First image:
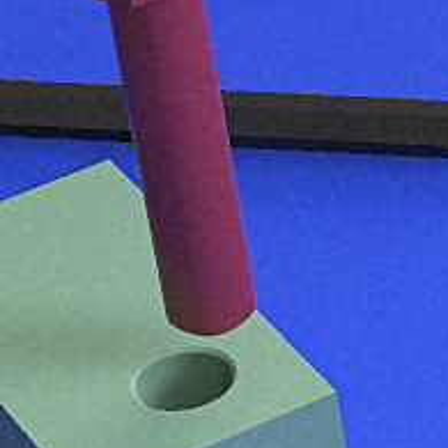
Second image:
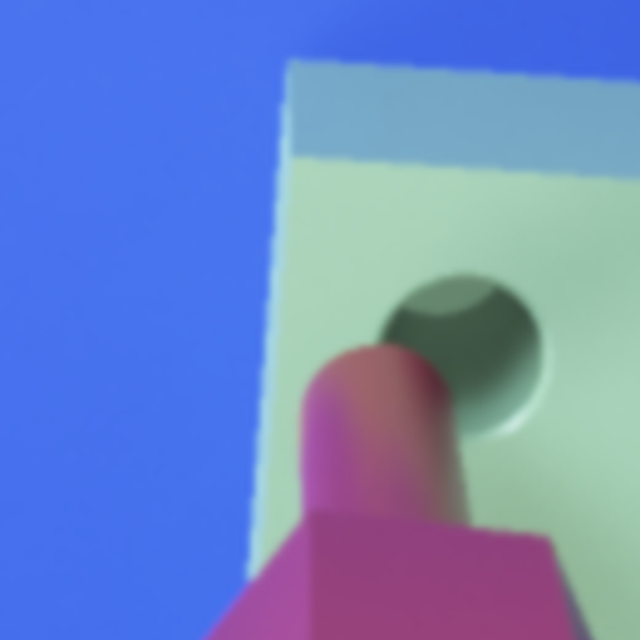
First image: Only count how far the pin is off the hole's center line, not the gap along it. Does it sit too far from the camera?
Yes.
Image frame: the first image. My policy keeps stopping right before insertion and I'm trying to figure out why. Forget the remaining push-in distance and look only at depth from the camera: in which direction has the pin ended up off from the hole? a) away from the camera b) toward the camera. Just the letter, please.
a
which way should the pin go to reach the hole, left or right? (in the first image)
left
